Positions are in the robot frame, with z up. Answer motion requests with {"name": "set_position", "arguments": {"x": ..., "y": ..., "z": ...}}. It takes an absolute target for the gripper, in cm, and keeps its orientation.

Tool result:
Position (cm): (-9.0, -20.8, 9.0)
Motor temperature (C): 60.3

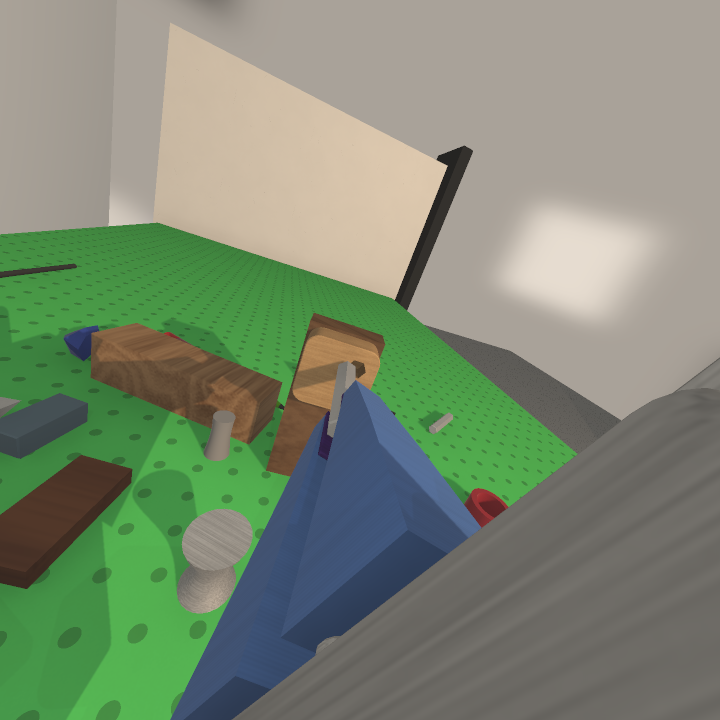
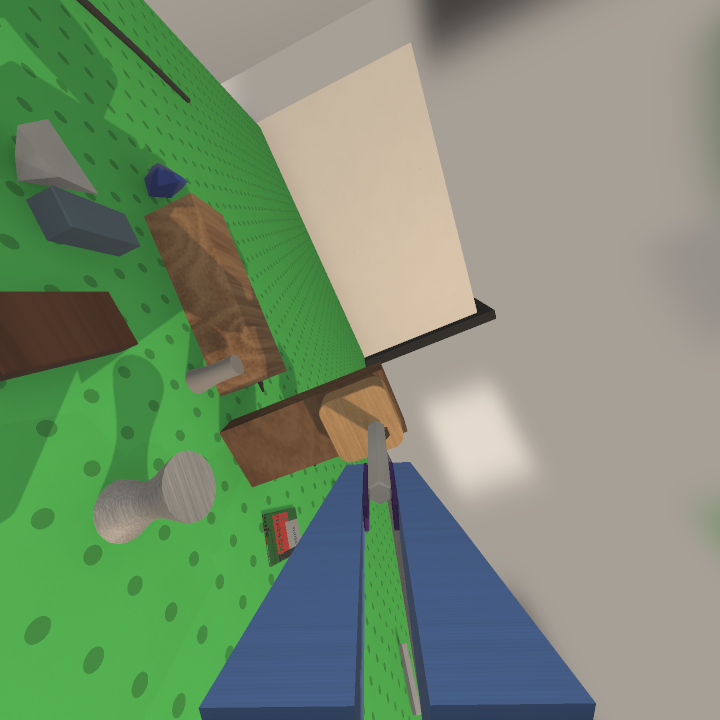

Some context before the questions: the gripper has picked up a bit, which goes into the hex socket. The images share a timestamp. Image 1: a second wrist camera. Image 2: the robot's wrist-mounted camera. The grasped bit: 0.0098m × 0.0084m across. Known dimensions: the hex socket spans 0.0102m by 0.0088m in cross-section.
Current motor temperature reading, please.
60.3 C

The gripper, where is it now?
(-9.0, -20.8, 9.0)

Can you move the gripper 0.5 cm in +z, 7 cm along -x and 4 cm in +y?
{"name": "set_position", "arguments": {"x": -16.0, "y": -16.8, "z": 9.5}}
